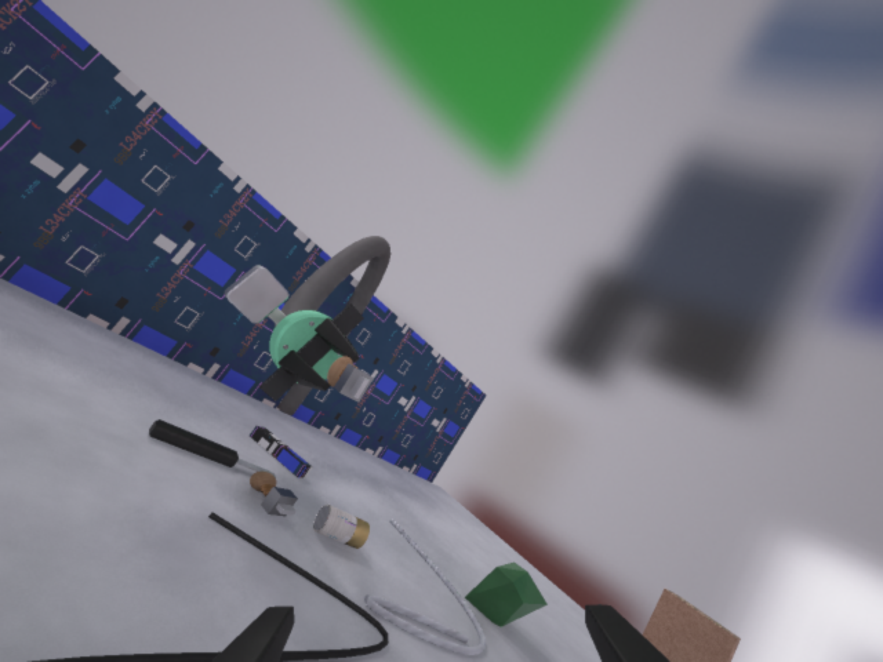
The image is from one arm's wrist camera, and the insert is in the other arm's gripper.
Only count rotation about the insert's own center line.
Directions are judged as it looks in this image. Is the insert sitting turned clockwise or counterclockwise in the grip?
counterclockwise
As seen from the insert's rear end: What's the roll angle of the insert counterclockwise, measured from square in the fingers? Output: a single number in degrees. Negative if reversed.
-16
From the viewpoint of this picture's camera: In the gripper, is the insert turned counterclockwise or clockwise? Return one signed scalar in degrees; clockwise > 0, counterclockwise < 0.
-16
